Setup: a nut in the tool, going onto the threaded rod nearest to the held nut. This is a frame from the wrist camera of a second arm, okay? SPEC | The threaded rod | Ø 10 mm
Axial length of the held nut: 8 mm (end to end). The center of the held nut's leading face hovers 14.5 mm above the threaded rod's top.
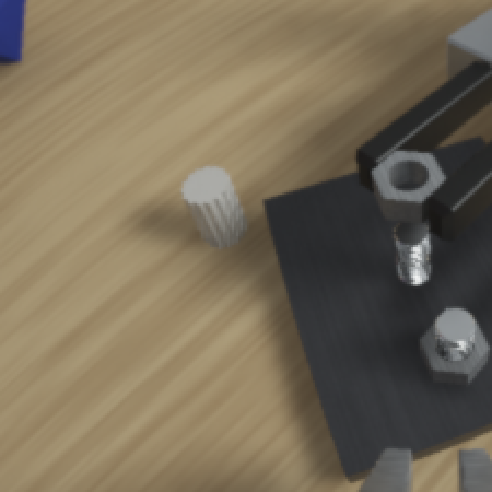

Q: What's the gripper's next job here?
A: It's lined up and straight, so slide it straight on.

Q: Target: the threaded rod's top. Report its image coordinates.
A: (411, 232)

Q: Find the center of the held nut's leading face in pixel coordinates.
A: (409, 197)

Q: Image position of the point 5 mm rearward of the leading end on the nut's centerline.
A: (408, 184)

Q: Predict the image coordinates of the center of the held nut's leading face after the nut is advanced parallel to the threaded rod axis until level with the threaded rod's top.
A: (411, 232)
